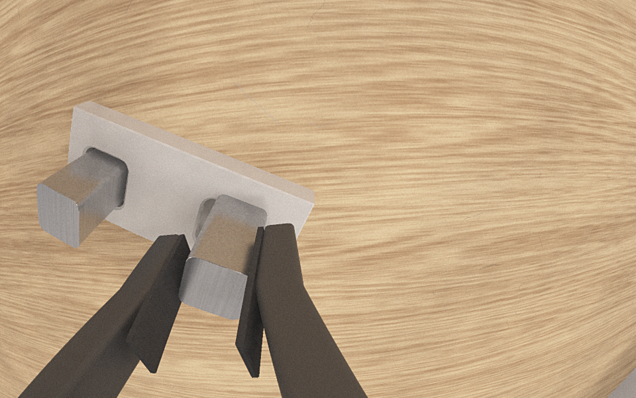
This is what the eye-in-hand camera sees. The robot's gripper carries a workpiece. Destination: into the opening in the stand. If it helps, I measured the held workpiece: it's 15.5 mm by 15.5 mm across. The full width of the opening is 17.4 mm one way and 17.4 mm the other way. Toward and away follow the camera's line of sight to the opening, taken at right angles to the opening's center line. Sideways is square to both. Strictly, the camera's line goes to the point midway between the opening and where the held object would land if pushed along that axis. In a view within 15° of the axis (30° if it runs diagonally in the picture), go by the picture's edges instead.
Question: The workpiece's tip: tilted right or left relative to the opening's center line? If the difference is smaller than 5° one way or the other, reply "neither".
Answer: neither
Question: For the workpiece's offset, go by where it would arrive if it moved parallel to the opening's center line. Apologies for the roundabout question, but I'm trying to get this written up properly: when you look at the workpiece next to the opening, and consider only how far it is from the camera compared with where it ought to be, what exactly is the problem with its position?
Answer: It's too close to the camera
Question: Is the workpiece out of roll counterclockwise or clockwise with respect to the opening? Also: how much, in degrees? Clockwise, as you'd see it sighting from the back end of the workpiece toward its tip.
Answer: 0°
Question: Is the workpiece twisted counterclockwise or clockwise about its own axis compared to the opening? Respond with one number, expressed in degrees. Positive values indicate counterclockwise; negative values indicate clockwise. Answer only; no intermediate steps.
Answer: 0
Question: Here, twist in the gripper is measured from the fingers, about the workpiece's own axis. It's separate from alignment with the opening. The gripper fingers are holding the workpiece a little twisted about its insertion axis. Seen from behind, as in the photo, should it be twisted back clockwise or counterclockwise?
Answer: Counterclockwise
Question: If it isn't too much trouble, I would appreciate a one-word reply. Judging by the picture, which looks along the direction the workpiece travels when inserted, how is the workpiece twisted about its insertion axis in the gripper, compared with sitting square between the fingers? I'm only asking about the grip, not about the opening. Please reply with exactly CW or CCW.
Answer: CW
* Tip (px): (236,223)
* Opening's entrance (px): (224,230)
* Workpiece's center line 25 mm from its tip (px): (218,279)
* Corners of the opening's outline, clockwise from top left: (205,196), (260,218), (242,261), (192,241)
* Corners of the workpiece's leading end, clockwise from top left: (219,191), (269,211), (252,251), (205,233)
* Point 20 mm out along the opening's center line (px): (207,273)
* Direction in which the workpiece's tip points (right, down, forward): [-0.05, -0.45, 0.89]
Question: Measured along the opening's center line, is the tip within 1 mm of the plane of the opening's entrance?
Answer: Yes
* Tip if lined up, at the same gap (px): (224,231)
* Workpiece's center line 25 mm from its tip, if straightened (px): (216,279)
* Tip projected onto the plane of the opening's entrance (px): (236,222)
